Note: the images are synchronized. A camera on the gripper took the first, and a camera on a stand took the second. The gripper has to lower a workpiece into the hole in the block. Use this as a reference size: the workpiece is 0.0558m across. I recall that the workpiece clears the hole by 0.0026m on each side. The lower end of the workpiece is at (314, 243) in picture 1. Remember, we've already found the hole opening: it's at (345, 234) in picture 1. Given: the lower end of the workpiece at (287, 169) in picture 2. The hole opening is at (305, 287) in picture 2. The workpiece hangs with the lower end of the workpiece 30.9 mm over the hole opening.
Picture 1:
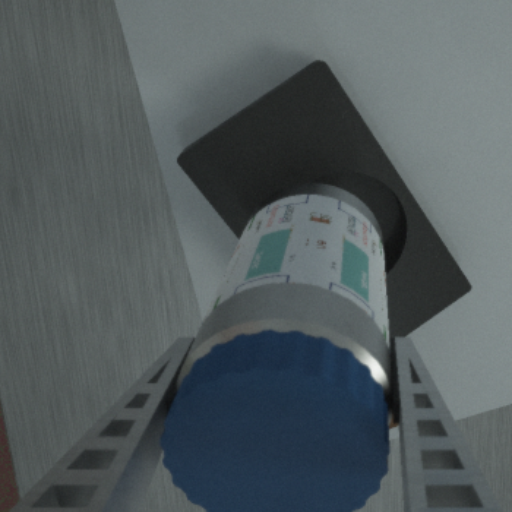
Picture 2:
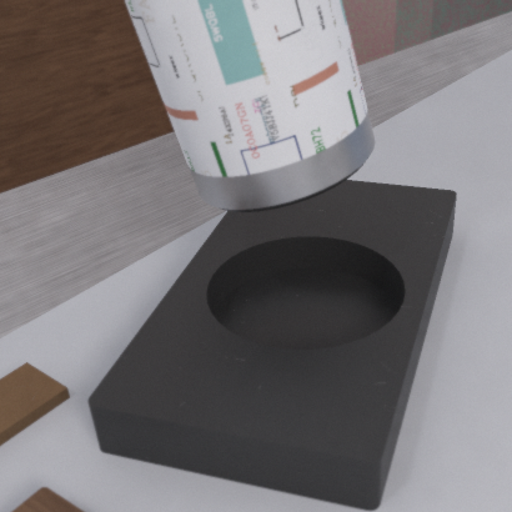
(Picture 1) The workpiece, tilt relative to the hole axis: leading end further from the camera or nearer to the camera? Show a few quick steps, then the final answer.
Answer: Leading end at (314, 243)
50 mm back along its center line: (299, 326)
If it were straight, that would be at (329, 303)
The difference has a component of 13.2 px further from the camera
At about 2.87 px/mm, that's 13.2 / 2.87 = 4.6 mm
Its tail end leans asin(4.6 / 50) = 5° that way, so its leading end points nearer to the camera
Final answer: Nearer

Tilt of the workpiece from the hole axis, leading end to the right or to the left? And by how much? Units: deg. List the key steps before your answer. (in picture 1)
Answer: Leading end at (314, 243)
50 mm back along its center line: (299, 326)
If it were straight, that would be at (329, 303)
The difference has a component of 37.0 px to the left
At about 3.25 px/mm, that's 37.0 / 3.25 = 11.4 mm
Its tail end leans asin(11.4 / 50) = 13° that way, so its leading end points to the right
Final answer: 13° right

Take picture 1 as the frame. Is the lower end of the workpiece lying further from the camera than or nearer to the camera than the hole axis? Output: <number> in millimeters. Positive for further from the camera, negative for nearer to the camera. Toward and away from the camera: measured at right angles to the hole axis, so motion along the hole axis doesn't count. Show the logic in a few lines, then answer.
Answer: Picture 1: leading end at (314, 243), hole at (345, 234)
Picture 2: leading end at (287, 169), hole at (305, 287)
Let g be the gap along the axis, d the offset away from picture 1's camera, and s the offset to the right in picture 1
s ≈ -14.1 mm
In picture 1 it looks -1.6 mm out along the axis: 0.38 g + 0.92 d + 0.07 s = -1.6
In picture 2 it looks 36.3 mm out along the axis: 0.82 g - 0.48 d - 0.31 s = 36.3
Solving: g = 31.0 mm, d = -13.5 mm
Final answer: -13.5

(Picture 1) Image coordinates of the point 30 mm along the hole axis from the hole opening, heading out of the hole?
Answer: (356, 259)

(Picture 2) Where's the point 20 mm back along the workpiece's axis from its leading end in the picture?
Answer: (268, 107)

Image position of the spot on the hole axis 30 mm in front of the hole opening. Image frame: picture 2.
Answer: (302, 200)

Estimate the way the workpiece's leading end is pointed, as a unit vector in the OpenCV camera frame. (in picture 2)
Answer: [0.29, 0.81, 0.52]

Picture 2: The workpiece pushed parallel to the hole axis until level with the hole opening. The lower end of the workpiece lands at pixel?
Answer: (290, 254)

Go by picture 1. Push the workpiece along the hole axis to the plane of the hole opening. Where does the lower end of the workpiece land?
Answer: (308, 218)
